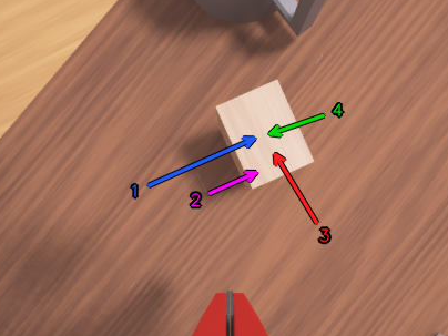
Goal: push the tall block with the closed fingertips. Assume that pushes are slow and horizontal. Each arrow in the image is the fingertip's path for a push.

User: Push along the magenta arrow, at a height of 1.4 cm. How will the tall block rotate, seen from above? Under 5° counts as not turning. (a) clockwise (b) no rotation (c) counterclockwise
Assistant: c
